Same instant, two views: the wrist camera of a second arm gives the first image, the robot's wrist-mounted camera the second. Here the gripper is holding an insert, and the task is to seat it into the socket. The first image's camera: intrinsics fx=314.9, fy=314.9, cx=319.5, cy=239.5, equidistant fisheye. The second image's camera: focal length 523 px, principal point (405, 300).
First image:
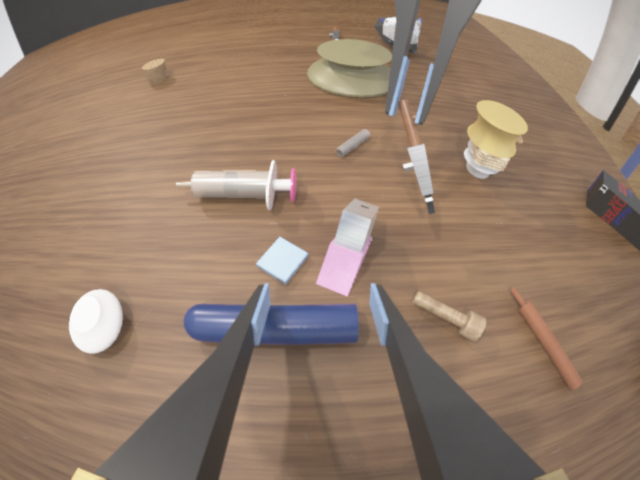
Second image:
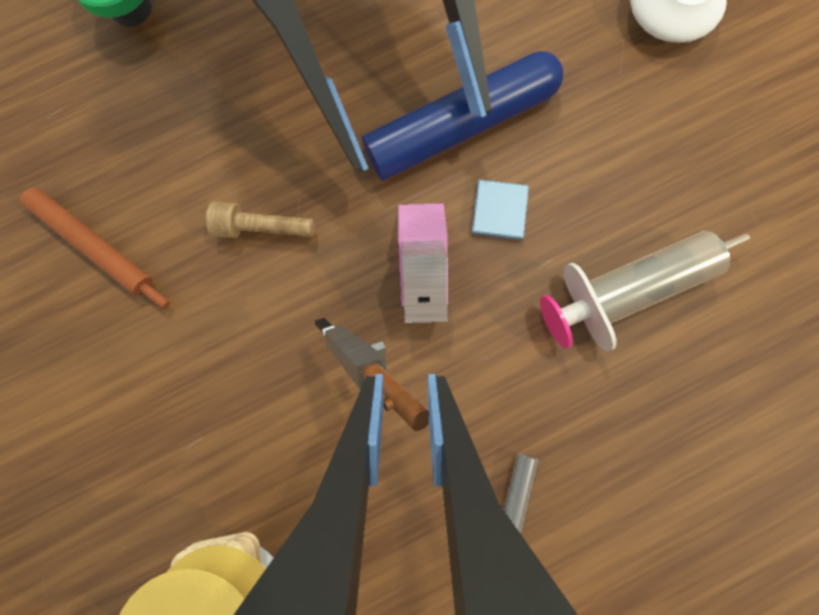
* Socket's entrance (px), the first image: (364, 207)
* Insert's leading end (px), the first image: (432, 213)
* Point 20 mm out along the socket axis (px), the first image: (374, 175)
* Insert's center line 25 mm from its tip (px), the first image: (422, 172)
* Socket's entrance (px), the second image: (424, 299)
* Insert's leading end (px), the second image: (319, 321)
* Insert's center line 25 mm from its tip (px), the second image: (350, 350)
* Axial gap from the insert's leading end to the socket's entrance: 0.94 cm
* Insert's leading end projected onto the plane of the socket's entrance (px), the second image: (323, 311)
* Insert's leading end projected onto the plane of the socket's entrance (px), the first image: (426, 227)

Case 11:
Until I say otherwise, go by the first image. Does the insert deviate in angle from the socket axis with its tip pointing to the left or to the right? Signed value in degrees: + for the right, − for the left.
32

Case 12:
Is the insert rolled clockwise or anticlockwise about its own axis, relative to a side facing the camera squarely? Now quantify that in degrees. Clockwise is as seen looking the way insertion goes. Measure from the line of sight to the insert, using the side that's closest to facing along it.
Hard to tell from this view: probably between 49° clockwise and 20° anticlockwise. A closer look or another angle would help.

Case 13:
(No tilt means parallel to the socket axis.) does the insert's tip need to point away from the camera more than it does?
yes

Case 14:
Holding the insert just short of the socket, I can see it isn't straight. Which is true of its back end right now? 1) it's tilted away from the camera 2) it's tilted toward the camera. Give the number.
1

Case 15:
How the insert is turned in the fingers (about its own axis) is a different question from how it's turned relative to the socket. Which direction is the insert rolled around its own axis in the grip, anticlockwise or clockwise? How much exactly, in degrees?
Unclear from this view: probably between 1° clockwise and 30° anticlockwise. A closer look or another angle would help.

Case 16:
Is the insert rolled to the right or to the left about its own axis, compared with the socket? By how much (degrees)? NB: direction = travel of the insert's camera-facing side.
Can't tell exactly from this view: probably between 17° left and 14° right. A closer look or another angle would help.
